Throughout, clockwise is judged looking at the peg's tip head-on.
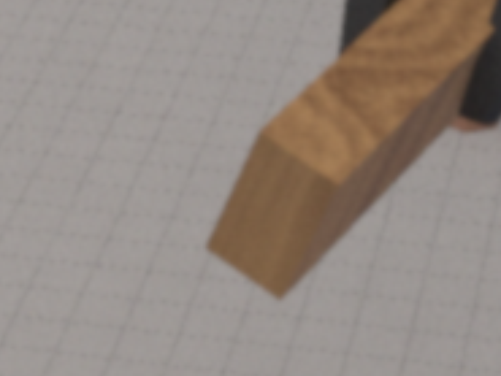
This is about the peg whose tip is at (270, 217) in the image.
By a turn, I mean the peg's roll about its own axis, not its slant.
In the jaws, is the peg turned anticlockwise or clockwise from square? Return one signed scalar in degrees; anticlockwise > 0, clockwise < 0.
-23
